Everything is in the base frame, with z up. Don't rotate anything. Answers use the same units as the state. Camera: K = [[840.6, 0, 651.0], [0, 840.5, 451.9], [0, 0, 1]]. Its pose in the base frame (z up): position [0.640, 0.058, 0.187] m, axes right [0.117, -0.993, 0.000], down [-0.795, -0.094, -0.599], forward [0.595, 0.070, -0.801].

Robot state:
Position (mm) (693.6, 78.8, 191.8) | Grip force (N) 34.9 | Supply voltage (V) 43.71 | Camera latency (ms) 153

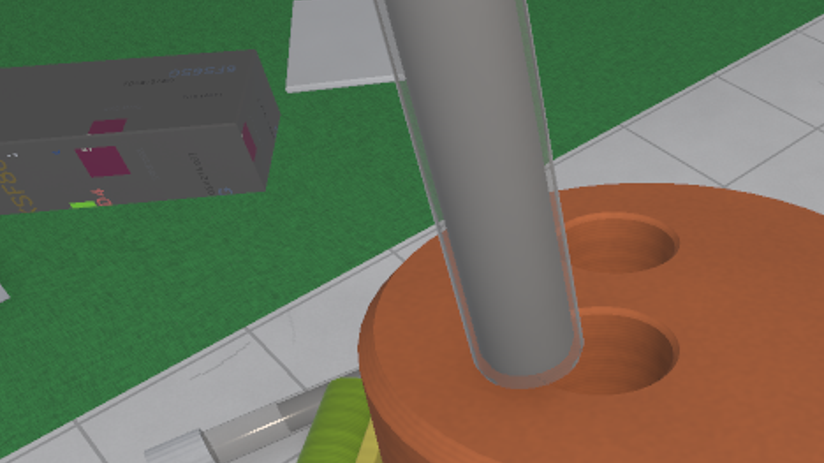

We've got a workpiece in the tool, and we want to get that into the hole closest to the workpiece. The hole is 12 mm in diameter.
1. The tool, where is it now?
(693.6, 78.8, 191.8)

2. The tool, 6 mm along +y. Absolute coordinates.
(693.6, 84.8, 191.8)

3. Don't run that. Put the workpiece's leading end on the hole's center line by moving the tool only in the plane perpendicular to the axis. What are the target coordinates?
(696.7, 73.6, 191.1)
